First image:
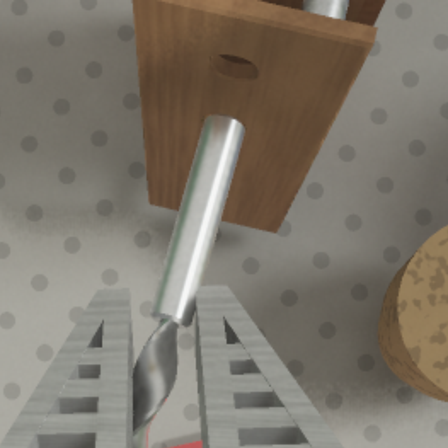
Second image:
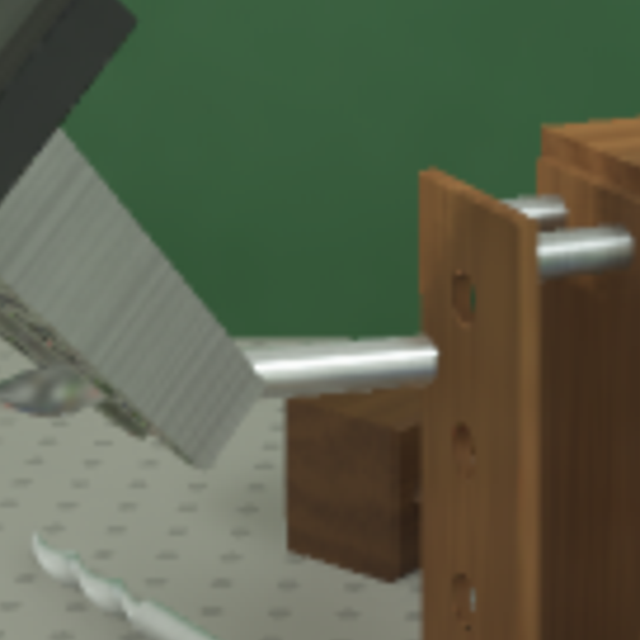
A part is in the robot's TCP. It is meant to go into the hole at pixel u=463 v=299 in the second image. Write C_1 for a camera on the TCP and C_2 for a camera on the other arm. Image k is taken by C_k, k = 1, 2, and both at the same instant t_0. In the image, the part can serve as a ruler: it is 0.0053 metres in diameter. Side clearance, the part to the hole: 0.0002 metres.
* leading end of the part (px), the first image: (226, 122)
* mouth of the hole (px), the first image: (233, 68)
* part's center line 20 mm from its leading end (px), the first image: (183, 273)
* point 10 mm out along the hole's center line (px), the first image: (214, 149)
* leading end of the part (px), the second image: (431, 359)
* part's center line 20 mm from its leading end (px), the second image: (253, 374)
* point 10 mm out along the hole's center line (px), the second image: (377, 310)
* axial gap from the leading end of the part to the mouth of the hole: 0.4 cm
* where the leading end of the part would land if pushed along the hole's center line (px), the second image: (465, 354)
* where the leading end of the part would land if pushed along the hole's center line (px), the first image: (233, 91)

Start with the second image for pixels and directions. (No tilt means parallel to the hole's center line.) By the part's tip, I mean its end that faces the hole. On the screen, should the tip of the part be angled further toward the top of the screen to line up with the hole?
Yes

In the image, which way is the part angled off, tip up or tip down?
Tip down

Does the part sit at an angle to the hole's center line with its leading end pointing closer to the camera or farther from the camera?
closer

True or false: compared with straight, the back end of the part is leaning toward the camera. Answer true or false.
false

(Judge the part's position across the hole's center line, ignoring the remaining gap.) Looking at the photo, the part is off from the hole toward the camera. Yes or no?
No

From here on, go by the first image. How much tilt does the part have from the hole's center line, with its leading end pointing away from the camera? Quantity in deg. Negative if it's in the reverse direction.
2

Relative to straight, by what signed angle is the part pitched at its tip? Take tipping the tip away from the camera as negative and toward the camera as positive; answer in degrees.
-2°
